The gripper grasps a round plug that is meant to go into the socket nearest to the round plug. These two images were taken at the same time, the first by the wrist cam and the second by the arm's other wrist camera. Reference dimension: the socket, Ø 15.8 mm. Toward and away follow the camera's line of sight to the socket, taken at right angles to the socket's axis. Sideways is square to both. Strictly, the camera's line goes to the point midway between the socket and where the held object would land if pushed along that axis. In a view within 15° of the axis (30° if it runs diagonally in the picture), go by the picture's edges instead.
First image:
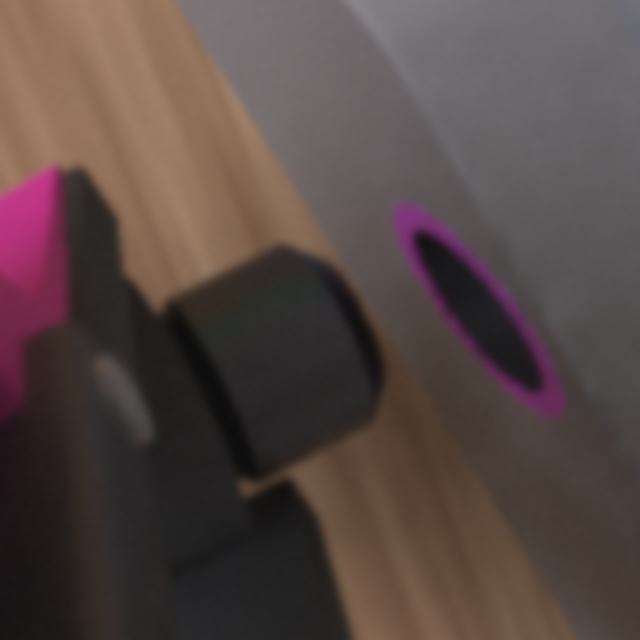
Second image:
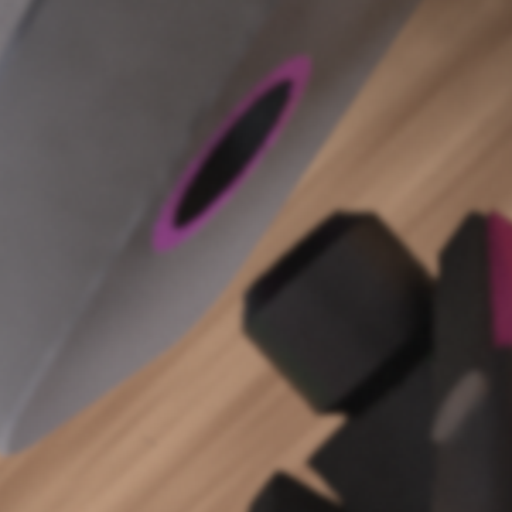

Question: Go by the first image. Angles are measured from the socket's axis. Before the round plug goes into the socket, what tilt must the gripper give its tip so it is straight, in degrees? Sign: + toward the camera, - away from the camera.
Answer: +5°
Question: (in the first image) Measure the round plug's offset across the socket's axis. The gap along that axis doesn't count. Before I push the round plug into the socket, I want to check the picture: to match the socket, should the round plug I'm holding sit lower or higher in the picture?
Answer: lower
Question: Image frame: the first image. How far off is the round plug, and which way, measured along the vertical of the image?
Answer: 5.3 mm toward the top
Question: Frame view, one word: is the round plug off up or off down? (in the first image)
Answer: up
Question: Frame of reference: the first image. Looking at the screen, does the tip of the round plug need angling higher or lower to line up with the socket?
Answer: Higher
